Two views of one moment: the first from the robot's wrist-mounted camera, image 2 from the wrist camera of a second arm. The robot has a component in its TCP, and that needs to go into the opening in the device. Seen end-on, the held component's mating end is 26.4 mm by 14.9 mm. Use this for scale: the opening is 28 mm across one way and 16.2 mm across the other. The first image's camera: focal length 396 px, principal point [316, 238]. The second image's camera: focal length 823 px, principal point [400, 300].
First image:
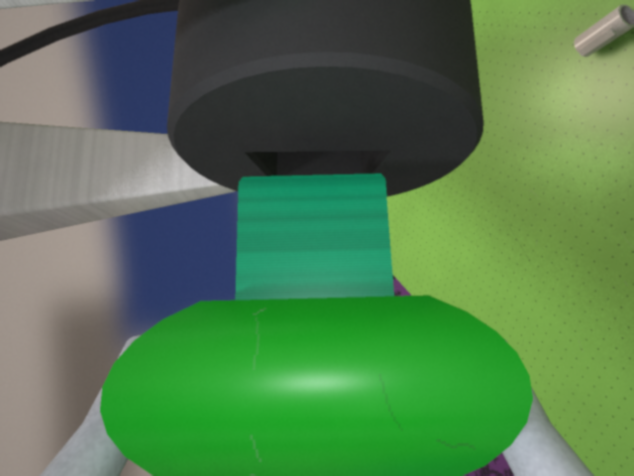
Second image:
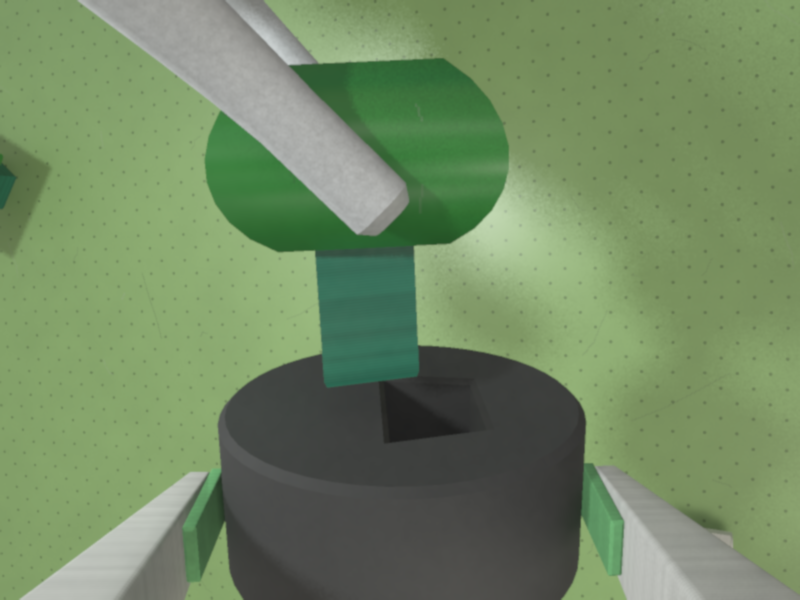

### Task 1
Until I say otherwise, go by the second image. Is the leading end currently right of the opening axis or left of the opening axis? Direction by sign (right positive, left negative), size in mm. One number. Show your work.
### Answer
Leading end at [372, 359], opening at [432, 403]
Gap along the axis ≈ 8.9 mm
Pushed straight in, it lands at [373, 407]
Its miss has a component of 58.6 px left
Scale that way ≈ 5.73 px/mm
Offset = 58.6 / 5.73 = 10.2 mm
=> -10.2

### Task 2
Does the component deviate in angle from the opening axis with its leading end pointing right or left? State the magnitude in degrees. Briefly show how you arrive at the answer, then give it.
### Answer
Leading end at [372, 359]
30 mm back along its center line: [363, 183]
If it were straight, that would be at [368, 184]
The difference has a component of 5.8 px left
At about 6.2 px/mm, that's 5.8 / 6.2 = 0.9 mm
Its tail end leans asin(0.9 / 30) = 2° that way, so its leading end points right
=> right, 2°

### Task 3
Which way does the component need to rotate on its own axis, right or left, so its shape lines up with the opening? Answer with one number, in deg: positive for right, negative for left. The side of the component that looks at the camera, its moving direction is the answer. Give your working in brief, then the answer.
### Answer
Across its leading end, its midline runs from [331, 361] to [414, 357]
Matched to the opening, that would run from [331, 362] to [414, 357]
So it's rolled about 1° left
=> 1

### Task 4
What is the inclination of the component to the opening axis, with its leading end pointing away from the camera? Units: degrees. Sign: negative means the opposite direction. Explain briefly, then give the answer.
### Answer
Leading end at [372, 359]
30 mm back along its center line: [363, 183]
If it were straight, that would be at [368, 184]
The difference has a component of 0.7 px farther from the camera
At about 0.89 px/mm, that's 0.7 / 0.89 = 0.8 mm
Its tail end leans asin(0.8 / 30) = 2° that way, so its leading end points closer to the camera
=> -2

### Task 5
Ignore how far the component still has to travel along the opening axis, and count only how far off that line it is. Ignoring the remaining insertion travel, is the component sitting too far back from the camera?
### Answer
No.

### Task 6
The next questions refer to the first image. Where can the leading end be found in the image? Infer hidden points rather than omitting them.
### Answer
[312, 189]

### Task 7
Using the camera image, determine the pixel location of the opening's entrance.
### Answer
[318, 168]

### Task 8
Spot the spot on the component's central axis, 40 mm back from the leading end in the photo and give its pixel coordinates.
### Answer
[317, 406]

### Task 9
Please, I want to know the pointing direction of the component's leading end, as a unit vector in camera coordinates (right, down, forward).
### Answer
[-0.03, -0.97, 0.26]

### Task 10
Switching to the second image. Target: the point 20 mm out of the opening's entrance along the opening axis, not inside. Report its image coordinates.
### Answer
[432, 293]

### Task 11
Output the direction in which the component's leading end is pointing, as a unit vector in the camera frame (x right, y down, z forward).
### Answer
[0.04, 0.97, 0.25]

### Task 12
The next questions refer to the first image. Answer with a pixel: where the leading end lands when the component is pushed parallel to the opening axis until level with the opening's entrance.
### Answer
[312, 148]
